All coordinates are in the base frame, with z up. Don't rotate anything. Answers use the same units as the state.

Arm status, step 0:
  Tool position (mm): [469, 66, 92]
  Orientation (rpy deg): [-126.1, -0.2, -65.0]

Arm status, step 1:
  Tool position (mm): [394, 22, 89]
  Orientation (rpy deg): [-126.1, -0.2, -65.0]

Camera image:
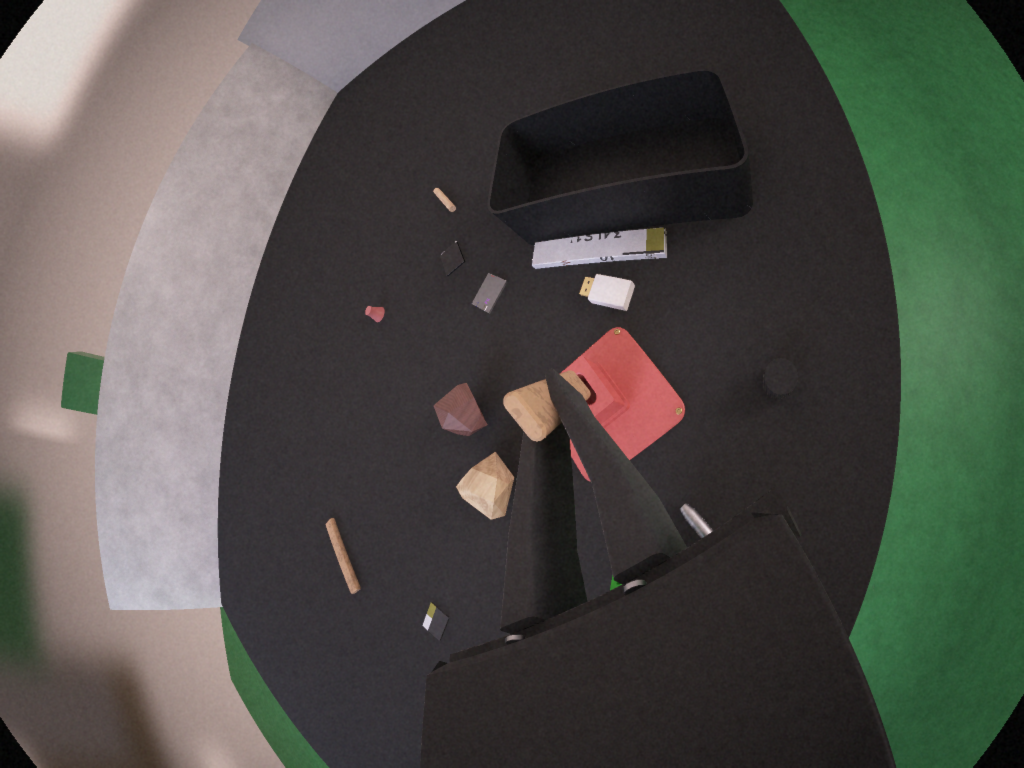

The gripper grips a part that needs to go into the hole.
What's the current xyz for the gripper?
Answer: [394, 22, 89]
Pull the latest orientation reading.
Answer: [-126.1, -0.2, -65.0]
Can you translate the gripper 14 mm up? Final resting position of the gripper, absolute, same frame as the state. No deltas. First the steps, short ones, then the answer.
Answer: Now at [394, 22, 89]
Move by [0, 0, 14]
x: 394 + 0 = 394
y: 22 + 0 = 22
z: 89 + 14 = 103
=> [394, 22, 103]
